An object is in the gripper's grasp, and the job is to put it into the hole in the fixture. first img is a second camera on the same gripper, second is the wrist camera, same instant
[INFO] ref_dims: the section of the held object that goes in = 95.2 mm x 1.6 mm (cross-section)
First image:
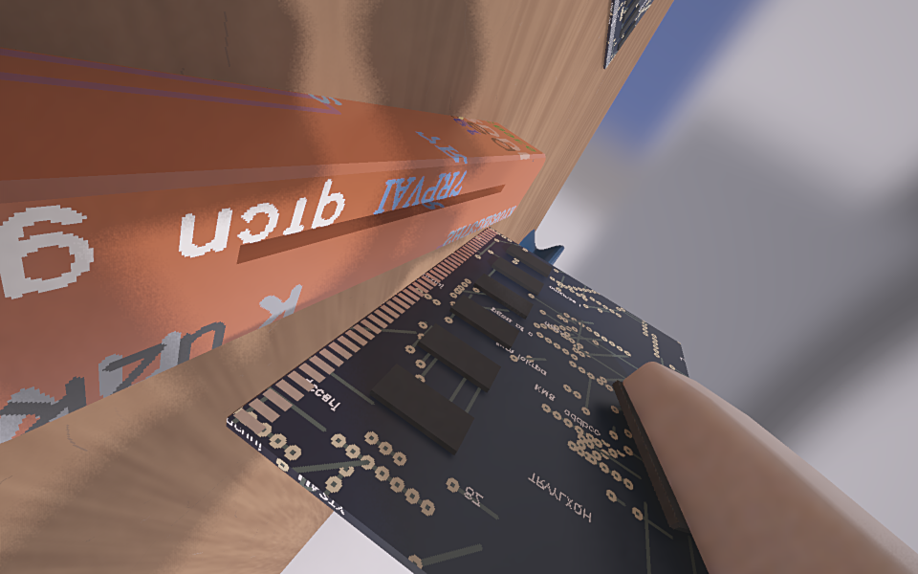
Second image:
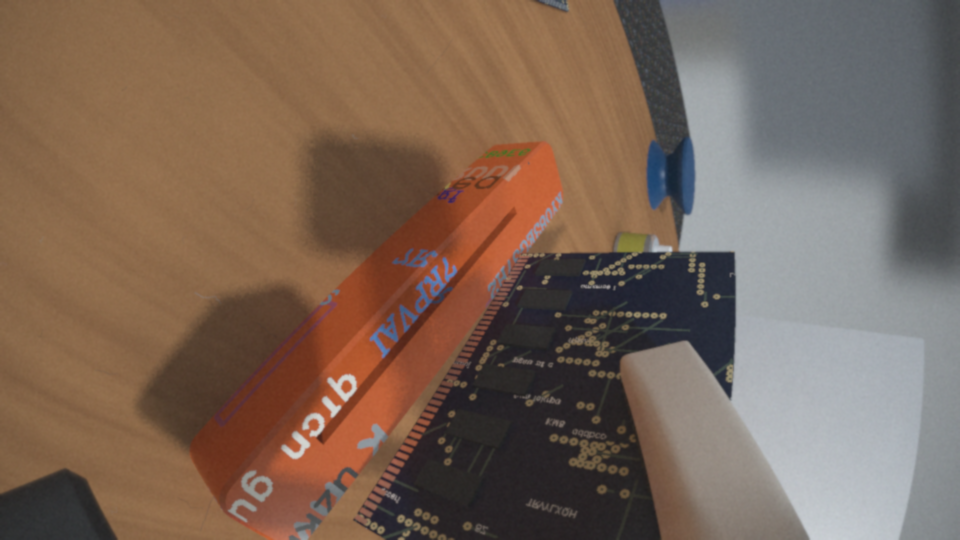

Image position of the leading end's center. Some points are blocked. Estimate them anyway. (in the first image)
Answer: (420, 277)
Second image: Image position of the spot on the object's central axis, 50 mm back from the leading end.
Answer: (645, 392)
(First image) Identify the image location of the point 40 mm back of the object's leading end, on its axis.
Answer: (580, 382)
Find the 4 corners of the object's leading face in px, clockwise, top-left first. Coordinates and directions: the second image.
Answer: (517, 257), (519, 261), (361, 513), (357, 511)
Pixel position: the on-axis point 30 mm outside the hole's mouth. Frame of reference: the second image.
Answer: (529, 323)
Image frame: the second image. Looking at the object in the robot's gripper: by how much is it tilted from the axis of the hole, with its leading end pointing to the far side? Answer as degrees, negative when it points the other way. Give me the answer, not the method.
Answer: -1
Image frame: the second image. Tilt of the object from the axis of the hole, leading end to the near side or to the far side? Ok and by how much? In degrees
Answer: near side, 1°
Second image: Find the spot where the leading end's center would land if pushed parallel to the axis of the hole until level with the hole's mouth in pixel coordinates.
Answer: (426, 356)
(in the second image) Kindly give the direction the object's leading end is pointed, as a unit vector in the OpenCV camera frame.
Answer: [-0.83, 0.00, 0.55]
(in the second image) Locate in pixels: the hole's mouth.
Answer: (435, 304)
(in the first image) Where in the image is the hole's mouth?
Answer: (430, 206)
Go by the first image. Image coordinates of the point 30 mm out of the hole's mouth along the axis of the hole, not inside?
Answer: (534, 283)
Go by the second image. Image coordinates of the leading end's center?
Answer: (453, 365)
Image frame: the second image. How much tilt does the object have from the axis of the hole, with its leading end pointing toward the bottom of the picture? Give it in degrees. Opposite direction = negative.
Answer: 6
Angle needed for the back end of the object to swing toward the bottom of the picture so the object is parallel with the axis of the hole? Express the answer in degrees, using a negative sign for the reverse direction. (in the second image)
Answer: 6
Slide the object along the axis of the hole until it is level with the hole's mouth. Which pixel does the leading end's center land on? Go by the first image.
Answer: (387, 251)
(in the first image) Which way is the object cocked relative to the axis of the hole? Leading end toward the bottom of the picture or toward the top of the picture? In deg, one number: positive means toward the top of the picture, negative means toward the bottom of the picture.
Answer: -5
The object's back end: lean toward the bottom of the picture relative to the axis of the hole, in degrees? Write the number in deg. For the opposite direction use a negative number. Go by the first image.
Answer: -5
